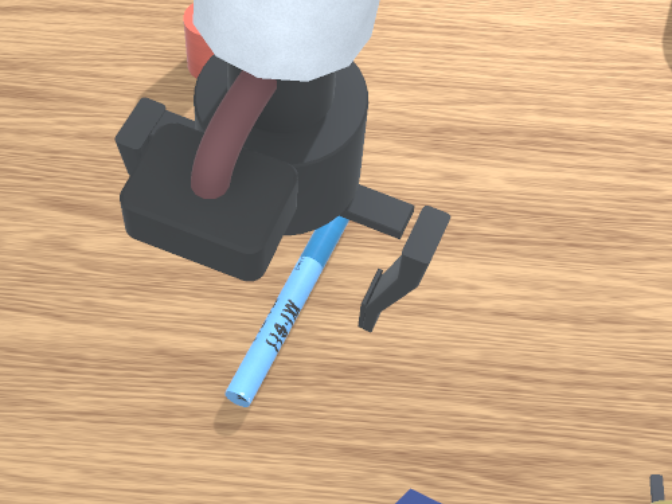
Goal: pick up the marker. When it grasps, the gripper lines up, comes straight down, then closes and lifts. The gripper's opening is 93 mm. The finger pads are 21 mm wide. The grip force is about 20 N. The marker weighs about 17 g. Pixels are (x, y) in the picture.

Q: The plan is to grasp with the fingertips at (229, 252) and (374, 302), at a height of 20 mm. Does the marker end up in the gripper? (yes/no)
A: no
